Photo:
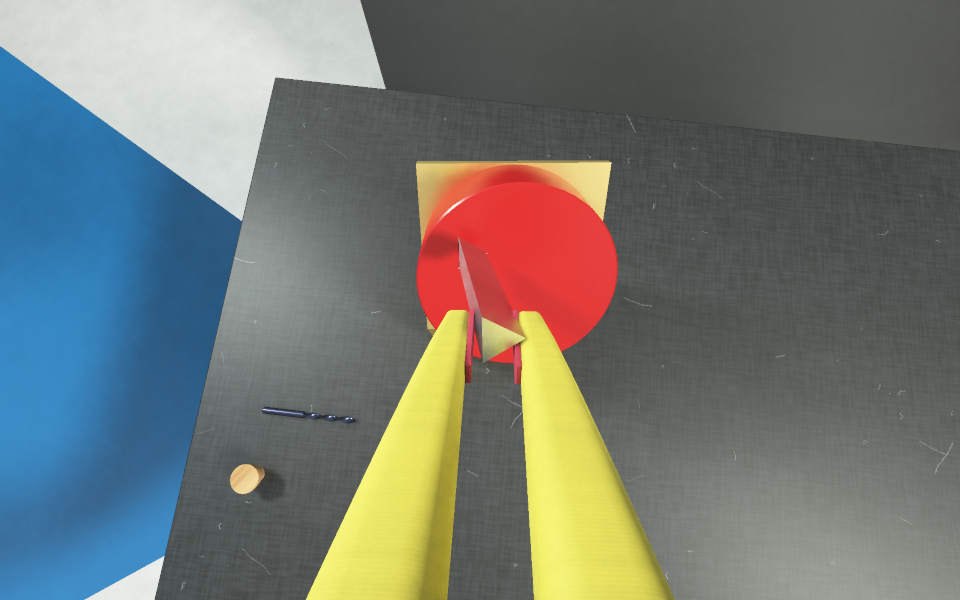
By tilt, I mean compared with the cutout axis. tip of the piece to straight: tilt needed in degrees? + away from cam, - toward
-7°
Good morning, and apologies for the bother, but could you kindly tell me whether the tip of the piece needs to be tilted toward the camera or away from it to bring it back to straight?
Toward
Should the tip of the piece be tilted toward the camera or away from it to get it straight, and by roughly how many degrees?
Toward the camera, 7°
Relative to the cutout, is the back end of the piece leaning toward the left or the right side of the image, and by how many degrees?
Toward the right side, 5 degrees
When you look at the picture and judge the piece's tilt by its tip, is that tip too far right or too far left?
The tip is too far left.
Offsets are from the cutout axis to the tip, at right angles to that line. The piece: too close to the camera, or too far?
Too close
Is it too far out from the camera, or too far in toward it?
Too far in toward the camera, 4 mm.
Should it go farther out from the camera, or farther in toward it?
Farther out from the camera, 4 mm.
